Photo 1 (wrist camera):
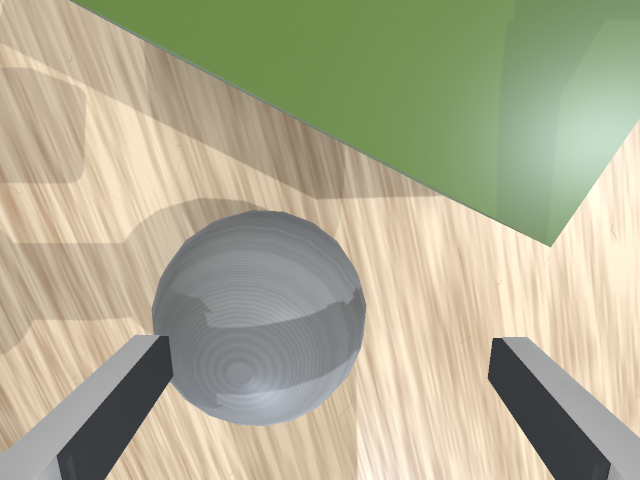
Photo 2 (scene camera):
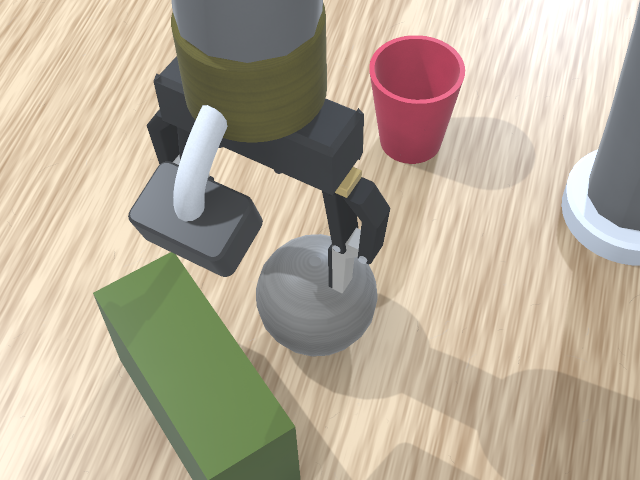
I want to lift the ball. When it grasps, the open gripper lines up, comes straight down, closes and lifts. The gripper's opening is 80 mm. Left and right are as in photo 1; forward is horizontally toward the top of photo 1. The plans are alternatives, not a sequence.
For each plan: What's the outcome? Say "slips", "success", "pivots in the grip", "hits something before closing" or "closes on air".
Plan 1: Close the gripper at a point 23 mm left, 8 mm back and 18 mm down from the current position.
slips
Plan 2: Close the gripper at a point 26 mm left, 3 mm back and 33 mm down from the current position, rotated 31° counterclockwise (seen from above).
success
